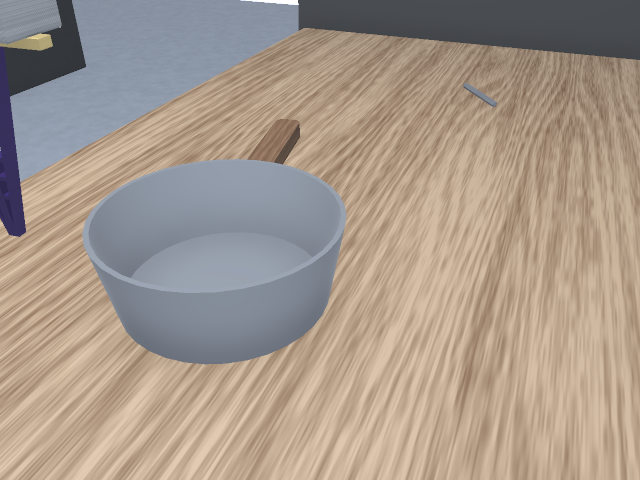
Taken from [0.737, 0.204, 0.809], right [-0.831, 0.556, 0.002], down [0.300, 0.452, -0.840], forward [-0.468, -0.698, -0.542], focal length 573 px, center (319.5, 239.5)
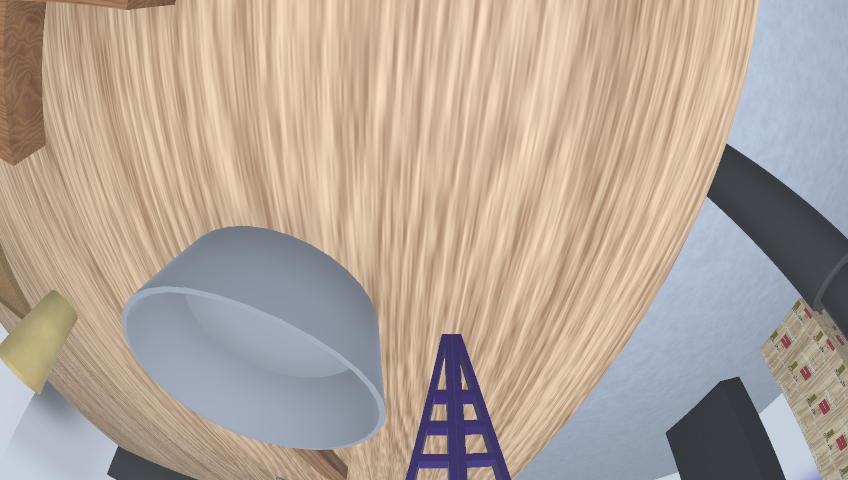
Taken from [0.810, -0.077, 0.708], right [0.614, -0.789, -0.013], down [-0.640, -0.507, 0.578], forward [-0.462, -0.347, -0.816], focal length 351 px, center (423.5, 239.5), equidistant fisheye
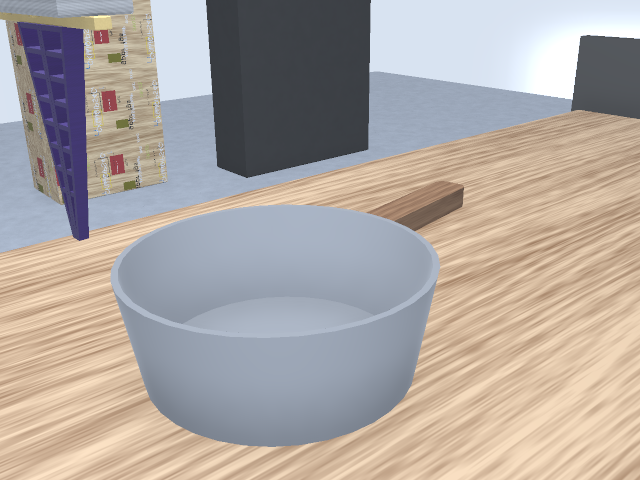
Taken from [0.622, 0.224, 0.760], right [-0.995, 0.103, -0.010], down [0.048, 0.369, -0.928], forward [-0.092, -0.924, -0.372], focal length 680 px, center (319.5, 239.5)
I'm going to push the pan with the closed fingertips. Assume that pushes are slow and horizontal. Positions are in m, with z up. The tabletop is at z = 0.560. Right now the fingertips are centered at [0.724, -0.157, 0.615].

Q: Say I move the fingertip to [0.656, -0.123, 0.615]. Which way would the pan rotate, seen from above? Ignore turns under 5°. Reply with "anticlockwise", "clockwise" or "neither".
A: neither

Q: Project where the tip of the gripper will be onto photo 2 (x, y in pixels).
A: [310, 374]

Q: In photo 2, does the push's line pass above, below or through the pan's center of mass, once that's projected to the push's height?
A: Through it

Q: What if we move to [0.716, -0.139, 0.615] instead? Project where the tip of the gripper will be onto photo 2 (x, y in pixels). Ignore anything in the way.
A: [403, 331]

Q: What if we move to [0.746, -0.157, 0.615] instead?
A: [486, 311]

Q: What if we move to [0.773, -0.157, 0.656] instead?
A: [570, 362]

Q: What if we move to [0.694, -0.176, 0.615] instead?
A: [438, 382]
